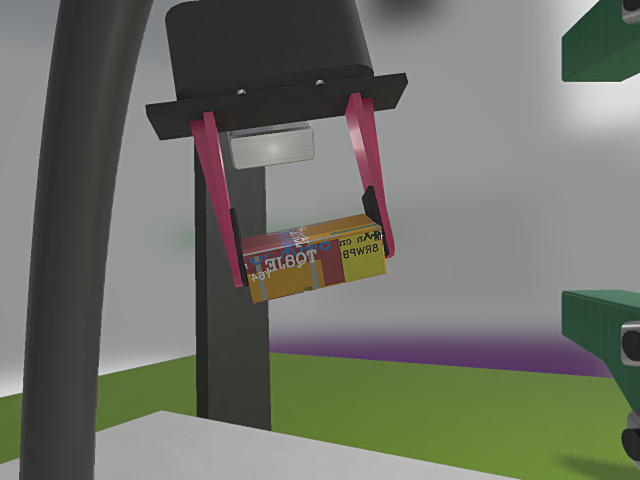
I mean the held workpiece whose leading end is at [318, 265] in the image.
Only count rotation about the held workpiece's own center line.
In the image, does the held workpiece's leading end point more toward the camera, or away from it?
Toward
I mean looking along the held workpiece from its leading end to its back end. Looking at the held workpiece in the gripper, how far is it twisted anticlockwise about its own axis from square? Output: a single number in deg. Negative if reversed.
2
